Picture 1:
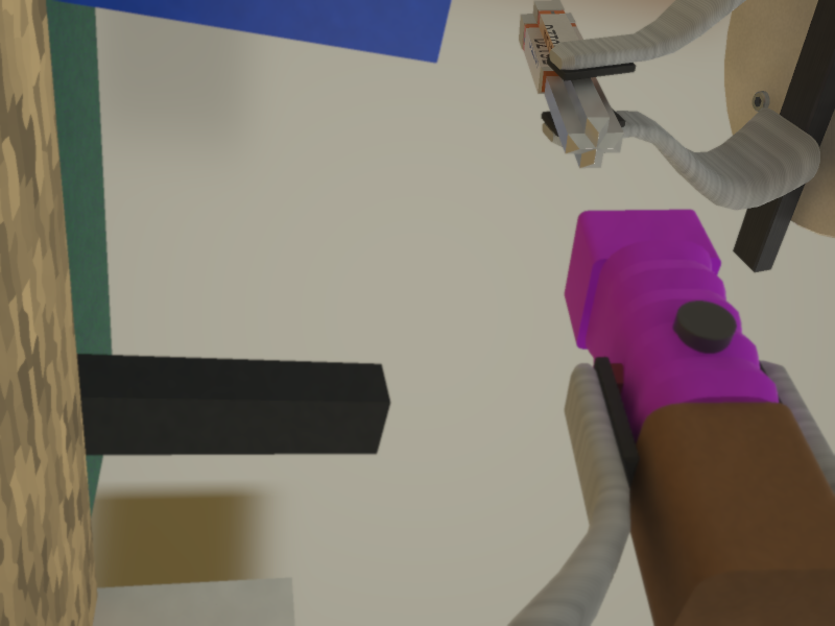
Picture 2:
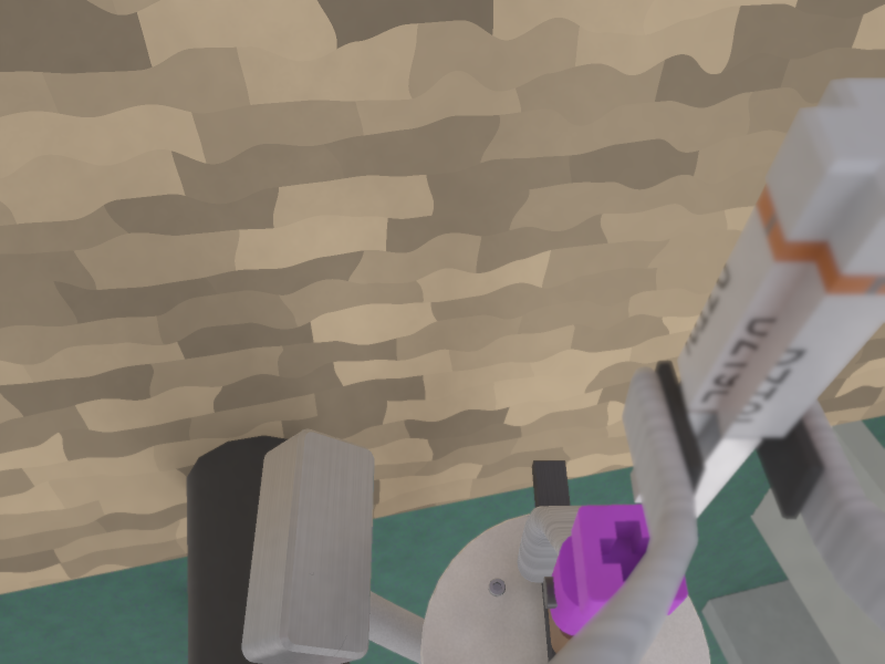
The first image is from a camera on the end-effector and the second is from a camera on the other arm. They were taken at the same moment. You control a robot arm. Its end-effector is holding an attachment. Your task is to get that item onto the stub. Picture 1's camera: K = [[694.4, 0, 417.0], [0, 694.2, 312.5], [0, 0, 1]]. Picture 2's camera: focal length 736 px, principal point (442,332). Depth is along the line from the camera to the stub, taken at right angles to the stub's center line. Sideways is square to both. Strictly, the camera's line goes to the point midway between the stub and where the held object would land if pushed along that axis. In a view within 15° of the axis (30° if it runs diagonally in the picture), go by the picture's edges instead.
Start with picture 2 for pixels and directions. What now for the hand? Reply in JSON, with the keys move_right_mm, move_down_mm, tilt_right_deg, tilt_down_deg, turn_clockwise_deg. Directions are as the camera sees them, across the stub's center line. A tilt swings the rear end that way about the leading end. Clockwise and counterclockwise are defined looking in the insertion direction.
{"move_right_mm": -1.8, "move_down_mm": 1.3, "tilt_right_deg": -2, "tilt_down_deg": 0, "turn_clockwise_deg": -1}
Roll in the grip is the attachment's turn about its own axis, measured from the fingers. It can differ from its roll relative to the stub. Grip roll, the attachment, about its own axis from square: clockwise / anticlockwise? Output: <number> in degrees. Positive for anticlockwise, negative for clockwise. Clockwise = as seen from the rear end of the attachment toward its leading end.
0
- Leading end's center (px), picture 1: (626,255)
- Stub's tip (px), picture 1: (596,148)
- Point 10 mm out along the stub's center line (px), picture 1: (608,177)
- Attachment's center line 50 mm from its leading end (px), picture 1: (747,583)
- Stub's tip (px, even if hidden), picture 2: (665,493)
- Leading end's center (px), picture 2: (631,550)
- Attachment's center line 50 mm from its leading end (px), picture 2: (591,617)
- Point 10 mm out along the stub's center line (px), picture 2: (648,518)
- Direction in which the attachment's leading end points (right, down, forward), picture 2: [-0.03, -0.55, -0.83]
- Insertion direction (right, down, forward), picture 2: [0.00, -0.56, -0.83]
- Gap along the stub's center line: 29 mm
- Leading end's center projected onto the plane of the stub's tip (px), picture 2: (677,484)
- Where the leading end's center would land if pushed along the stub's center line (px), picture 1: (587,157)
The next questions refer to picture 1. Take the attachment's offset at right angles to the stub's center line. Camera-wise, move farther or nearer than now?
Nearer
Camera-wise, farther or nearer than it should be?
Farther
